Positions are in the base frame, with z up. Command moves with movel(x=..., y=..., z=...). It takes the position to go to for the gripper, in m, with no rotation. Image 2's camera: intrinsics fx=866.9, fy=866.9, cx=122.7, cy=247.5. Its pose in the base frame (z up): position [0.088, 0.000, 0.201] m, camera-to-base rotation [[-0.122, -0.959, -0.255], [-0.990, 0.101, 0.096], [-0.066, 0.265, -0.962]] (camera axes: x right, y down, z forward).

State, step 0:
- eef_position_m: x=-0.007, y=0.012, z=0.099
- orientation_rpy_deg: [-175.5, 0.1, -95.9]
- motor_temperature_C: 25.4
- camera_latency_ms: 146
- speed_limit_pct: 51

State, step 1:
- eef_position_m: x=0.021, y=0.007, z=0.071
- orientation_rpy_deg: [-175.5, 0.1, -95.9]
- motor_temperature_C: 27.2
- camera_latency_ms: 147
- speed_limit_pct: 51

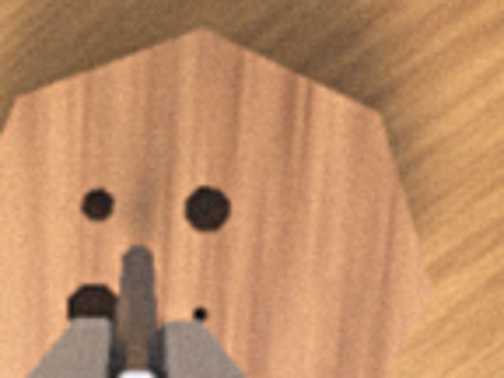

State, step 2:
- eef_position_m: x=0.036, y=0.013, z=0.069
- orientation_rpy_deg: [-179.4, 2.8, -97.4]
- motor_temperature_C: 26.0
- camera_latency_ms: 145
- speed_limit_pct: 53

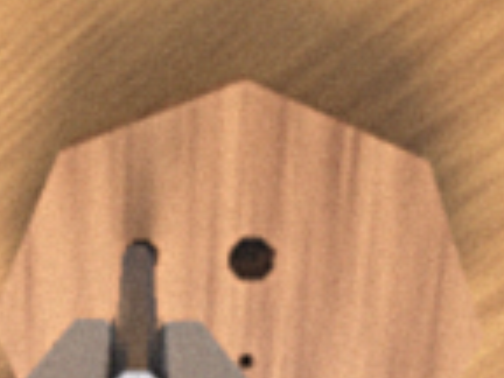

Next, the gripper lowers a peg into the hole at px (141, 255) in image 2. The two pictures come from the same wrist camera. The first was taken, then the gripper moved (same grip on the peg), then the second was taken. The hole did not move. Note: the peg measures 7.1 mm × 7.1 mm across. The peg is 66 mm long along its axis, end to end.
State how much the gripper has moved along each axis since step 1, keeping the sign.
x=0.015, y=0.006, z=-0.002
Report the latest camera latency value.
145 ms
